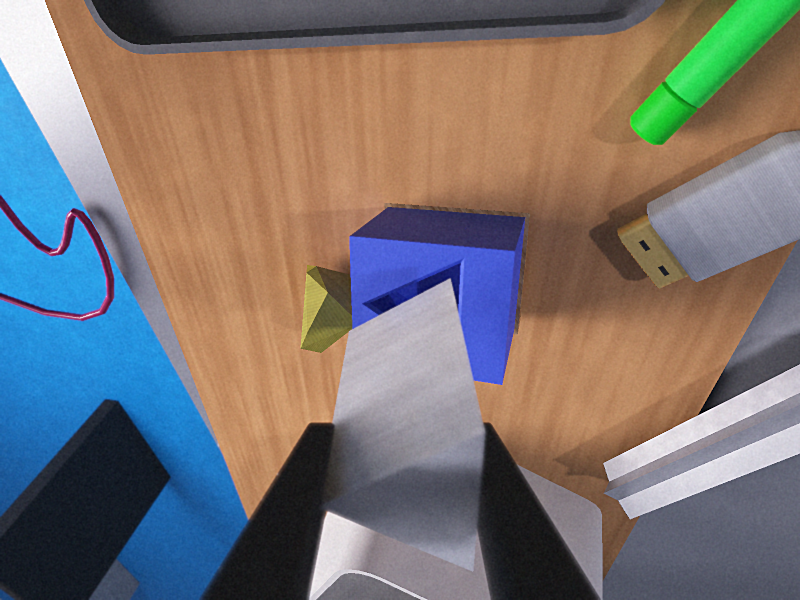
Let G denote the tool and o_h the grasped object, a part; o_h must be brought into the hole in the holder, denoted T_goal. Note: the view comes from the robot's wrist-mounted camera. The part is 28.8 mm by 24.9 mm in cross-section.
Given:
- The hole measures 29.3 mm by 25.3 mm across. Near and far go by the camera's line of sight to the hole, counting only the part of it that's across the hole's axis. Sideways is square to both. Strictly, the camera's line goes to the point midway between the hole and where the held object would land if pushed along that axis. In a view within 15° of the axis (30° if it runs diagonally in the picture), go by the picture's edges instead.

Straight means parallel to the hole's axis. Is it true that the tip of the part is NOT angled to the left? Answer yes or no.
no
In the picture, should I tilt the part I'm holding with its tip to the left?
No
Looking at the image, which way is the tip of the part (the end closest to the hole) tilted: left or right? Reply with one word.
left
